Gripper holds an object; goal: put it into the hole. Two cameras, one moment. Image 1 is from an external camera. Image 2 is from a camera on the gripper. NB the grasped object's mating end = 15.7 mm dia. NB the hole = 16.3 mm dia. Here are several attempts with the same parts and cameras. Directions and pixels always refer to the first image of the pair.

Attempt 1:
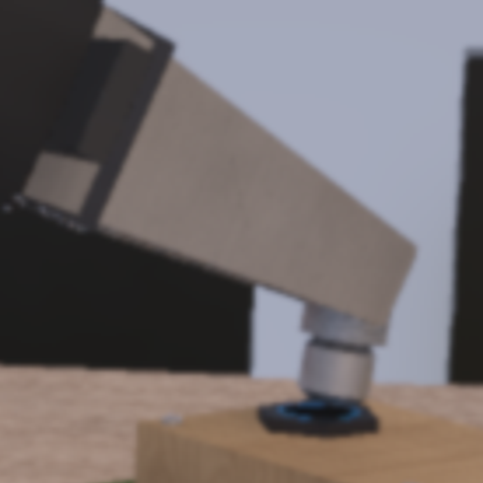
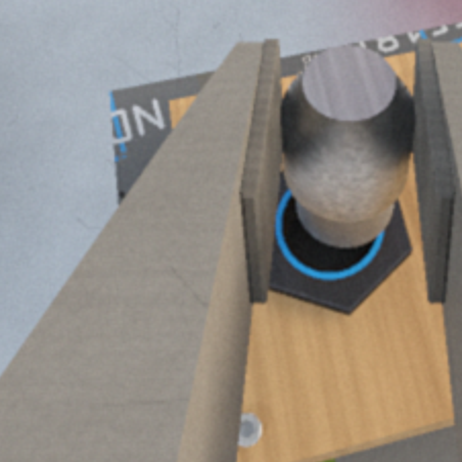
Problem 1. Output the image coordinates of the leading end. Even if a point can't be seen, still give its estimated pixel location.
[331, 401]

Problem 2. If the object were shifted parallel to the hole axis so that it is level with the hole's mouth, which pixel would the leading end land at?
[330, 412]

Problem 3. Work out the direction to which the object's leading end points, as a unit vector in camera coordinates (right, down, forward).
[-0.17, 0.96, 0.23]

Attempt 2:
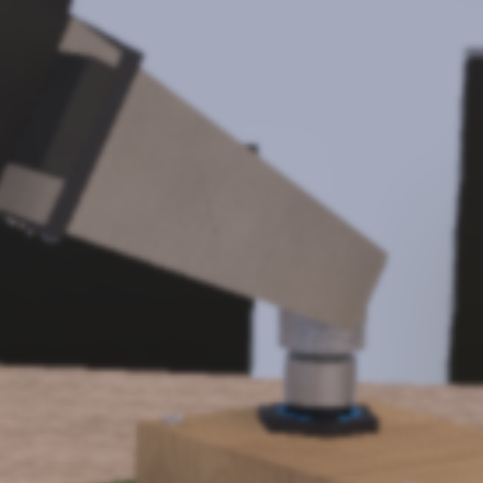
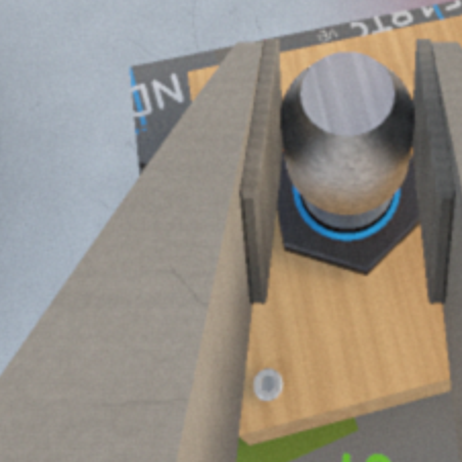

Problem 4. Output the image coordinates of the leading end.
[319, 410]

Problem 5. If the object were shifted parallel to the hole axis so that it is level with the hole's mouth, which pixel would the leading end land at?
[318, 411]

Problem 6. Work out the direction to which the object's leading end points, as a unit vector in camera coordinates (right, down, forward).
[-0.03, 0.95, 0.30]

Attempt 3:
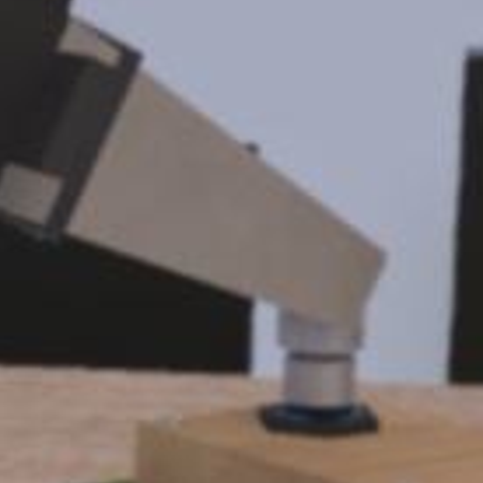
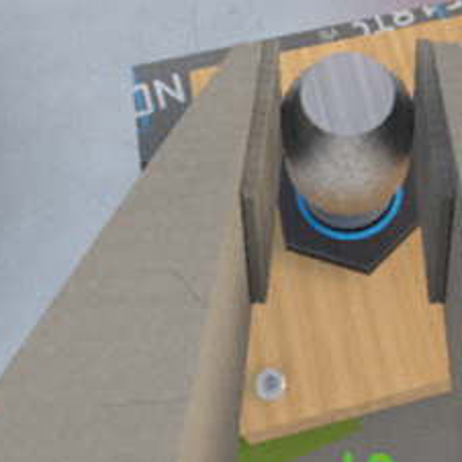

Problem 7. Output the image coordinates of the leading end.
[318, 410]

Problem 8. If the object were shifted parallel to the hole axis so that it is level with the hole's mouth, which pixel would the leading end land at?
[317, 410]

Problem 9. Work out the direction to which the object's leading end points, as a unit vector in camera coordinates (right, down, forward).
[-0.03, 0.95, 0.30]
